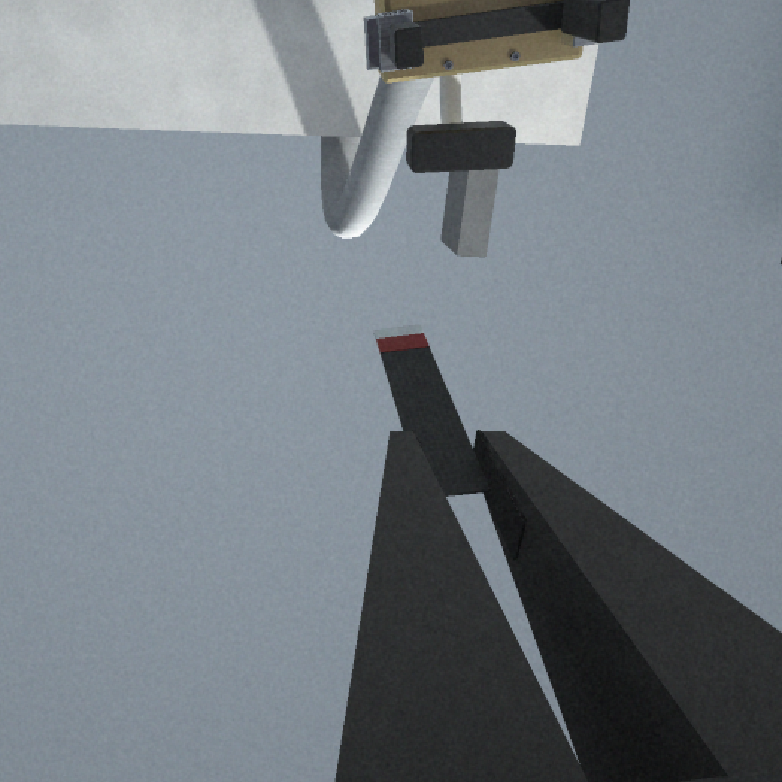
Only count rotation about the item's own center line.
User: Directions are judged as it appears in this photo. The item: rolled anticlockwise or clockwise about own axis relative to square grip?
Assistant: anticlockwise
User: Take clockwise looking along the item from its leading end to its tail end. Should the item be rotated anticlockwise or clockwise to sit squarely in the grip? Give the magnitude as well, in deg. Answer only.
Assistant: anticlockwise, 9.0 degrees
